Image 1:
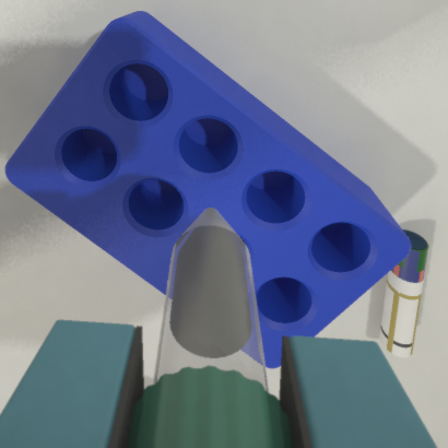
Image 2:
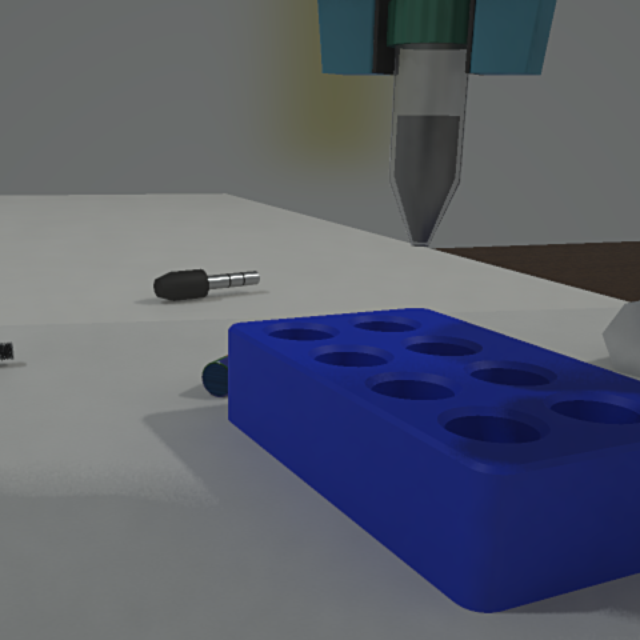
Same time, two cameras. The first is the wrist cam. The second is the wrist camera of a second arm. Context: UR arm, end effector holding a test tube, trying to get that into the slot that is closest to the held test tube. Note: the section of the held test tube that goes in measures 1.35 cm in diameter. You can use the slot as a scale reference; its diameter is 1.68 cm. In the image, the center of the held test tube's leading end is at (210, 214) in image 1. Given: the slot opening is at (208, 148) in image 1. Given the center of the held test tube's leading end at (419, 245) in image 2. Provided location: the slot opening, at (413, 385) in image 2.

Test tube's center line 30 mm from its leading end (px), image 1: (210, 371)
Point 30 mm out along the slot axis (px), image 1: (205, 217)
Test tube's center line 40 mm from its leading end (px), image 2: (434, 20)
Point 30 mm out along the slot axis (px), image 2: (424, 235)
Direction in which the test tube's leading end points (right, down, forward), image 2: [-0.02, 0.95, 0.31]
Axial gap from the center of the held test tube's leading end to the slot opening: 27.8 mm
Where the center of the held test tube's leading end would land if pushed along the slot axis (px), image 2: (409, 383)
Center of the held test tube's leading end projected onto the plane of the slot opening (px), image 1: (211, 151)

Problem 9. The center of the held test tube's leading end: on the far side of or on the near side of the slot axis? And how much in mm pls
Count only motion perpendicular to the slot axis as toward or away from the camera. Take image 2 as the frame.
Far side, 1.2 mm

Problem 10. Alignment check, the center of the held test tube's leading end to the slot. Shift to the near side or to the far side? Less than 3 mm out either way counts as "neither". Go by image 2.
neither
